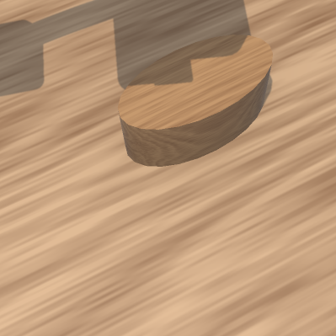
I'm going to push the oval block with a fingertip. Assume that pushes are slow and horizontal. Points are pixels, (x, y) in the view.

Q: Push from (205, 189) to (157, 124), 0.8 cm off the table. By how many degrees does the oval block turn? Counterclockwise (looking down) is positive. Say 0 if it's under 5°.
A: -40
